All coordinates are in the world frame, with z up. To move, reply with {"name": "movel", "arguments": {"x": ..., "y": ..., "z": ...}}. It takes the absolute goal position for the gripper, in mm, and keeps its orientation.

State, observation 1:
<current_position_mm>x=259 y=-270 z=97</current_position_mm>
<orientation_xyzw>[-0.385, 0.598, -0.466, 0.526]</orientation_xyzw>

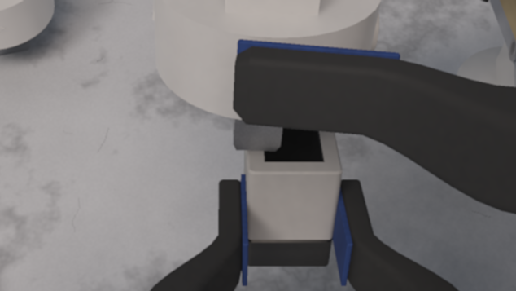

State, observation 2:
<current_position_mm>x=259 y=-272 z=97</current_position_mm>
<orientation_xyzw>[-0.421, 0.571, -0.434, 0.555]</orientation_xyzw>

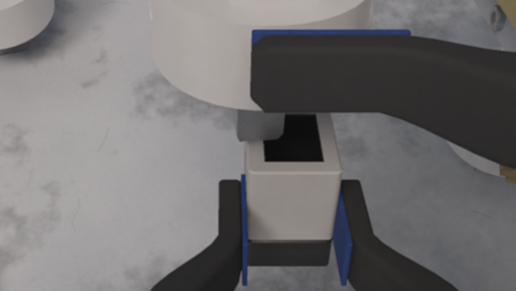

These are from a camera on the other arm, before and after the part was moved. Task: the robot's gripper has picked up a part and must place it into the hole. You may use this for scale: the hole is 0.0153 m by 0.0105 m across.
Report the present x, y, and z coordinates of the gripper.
x=259 y=-272 z=97

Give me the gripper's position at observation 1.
x=259 y=-270 z=97
